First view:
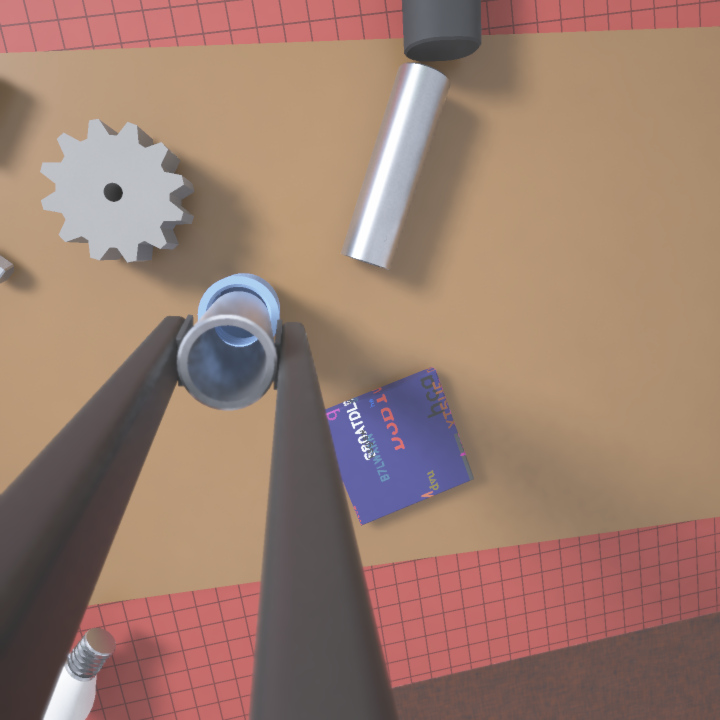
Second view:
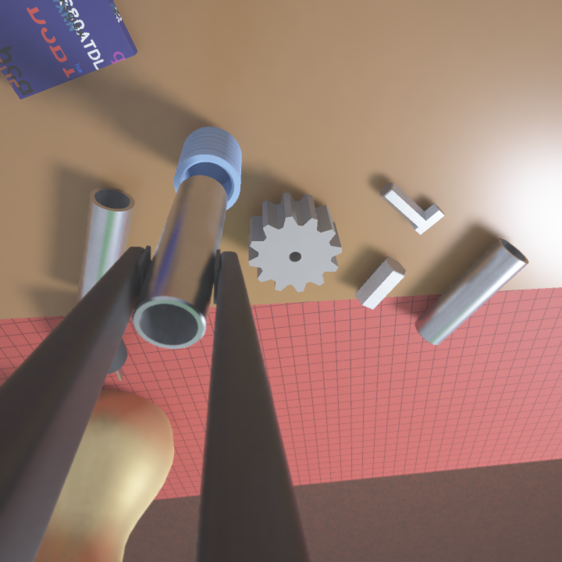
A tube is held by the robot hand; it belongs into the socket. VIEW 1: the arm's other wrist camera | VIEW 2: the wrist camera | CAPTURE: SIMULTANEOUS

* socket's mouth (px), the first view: (238, 316)
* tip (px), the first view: (239, 322)
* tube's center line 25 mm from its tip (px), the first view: (236, 332)
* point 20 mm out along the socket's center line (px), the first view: (233, 323)
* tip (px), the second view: (202, 198)
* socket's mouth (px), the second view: (207, 185)
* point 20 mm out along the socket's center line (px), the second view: (203, 210)
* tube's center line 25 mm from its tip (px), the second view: (193, 233)
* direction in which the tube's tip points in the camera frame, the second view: [-0.01, -0.63, 0.78]
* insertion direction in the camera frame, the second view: [-0.05, -0.63, 0.77]
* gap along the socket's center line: 12 mm
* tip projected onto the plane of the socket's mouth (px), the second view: (204, 184)
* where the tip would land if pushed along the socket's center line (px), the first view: (241, 318)

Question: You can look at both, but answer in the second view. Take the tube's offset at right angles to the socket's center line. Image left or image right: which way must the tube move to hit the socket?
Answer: Image right

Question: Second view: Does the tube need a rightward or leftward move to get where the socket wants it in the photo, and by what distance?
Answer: Rightward, 1 mm

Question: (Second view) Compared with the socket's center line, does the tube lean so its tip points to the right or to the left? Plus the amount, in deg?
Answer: 2 deg right

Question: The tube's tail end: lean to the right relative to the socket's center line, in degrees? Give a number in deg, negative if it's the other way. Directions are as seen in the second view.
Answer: -2

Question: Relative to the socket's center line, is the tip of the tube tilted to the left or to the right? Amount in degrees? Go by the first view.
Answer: 2 deg left

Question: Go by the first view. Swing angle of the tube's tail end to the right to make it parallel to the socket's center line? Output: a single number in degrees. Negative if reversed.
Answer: -2
